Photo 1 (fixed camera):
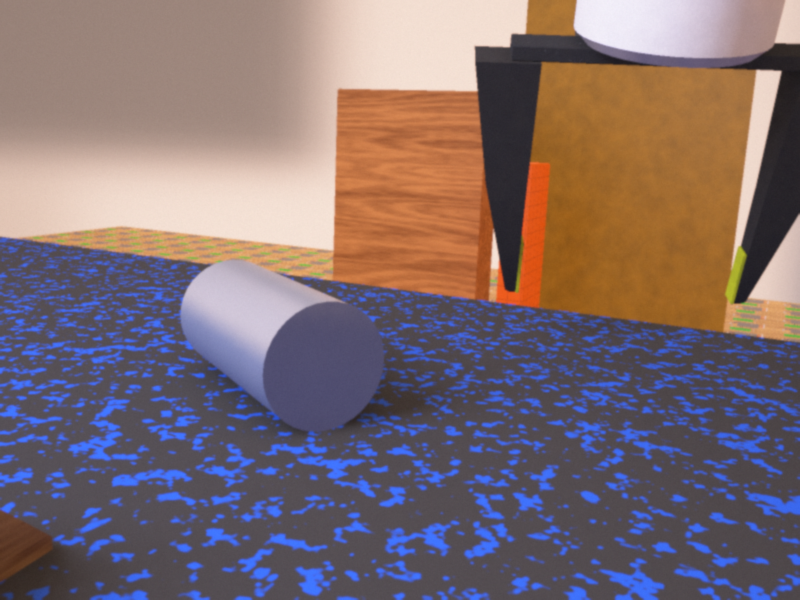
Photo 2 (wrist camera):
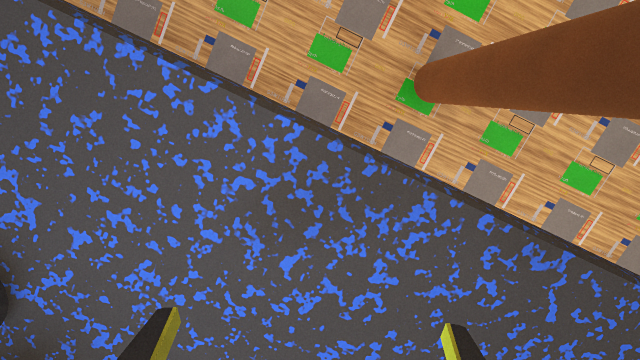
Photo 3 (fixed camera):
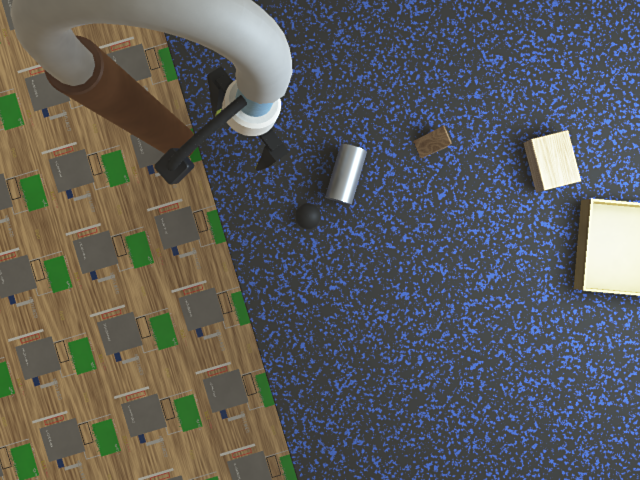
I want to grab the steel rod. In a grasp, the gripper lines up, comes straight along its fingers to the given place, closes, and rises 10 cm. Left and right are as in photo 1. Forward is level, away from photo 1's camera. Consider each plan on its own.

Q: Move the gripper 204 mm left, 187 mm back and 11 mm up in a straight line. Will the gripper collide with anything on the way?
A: Yes

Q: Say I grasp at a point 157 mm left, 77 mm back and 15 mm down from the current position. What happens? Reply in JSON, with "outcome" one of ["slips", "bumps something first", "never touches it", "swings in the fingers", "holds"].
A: {"outcome": "swings in the fingers"}

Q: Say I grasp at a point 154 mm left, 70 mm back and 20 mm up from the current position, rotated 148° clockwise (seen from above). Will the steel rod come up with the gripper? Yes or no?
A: No

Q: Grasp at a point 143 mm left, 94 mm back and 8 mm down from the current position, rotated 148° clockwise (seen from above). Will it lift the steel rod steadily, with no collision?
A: Yes

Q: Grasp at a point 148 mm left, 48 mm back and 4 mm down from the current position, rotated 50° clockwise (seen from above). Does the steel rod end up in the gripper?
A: No

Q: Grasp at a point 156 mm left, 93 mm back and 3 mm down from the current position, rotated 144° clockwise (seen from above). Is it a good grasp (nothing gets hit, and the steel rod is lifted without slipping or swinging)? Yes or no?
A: Yes

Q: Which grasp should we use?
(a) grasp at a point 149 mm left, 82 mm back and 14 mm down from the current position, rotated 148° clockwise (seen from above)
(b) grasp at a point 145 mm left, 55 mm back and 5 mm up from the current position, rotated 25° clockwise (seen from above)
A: (a)
